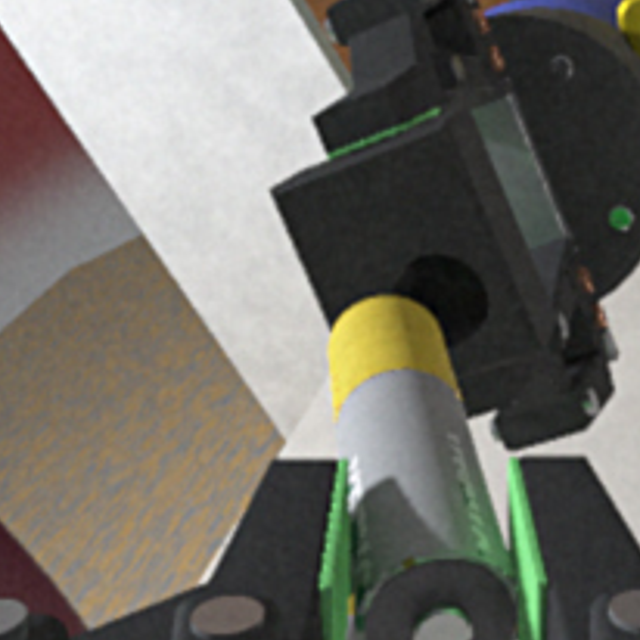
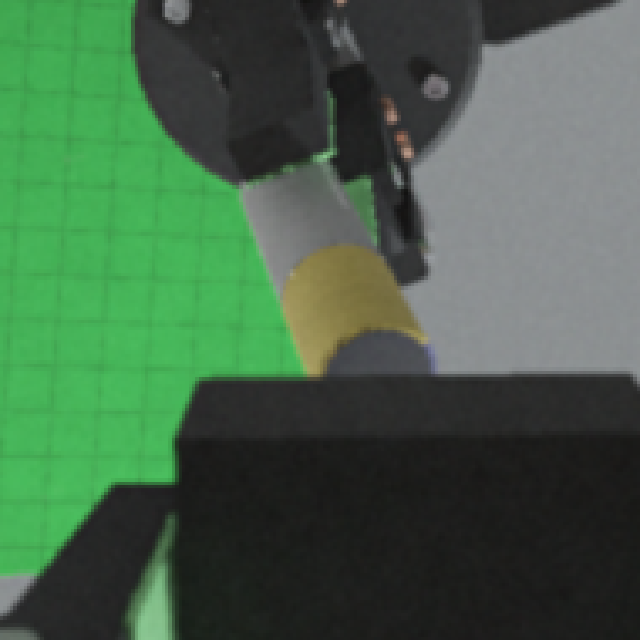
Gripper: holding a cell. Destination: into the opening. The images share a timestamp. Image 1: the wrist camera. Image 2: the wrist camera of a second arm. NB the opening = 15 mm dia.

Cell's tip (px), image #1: [385, 347]
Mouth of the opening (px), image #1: [439, 301]
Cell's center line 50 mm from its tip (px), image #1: [441, 624]
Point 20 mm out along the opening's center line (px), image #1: [404, 349]
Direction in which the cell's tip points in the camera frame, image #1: [-0.13, -0.31, 0.94]
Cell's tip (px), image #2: [377, 379]
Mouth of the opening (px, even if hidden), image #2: [344, 497]
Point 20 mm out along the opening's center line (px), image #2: [347, 419]
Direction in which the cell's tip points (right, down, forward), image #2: [0.28, 0.42, -0.86]
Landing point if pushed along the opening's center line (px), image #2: [382, 481]
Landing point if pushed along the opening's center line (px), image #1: [439, 278]
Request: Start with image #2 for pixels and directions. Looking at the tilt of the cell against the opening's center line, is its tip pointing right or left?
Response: Right
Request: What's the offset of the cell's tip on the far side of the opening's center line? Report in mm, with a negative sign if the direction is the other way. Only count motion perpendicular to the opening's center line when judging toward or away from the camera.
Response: -1.4
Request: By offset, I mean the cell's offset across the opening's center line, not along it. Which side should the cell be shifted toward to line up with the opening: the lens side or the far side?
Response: the far side
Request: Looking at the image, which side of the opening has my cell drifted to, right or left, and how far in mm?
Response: Right, 3.4 mm
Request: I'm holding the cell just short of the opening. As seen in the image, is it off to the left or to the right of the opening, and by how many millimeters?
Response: To the right, 3.4 mm
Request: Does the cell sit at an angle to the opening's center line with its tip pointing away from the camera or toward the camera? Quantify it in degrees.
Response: Away, 18°
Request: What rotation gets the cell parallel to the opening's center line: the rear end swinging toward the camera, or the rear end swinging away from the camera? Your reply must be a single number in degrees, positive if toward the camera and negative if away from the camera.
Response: -18
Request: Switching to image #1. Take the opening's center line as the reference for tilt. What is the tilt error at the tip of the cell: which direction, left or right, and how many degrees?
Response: Left, 22°
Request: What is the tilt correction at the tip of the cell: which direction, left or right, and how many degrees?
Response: Right, 22°
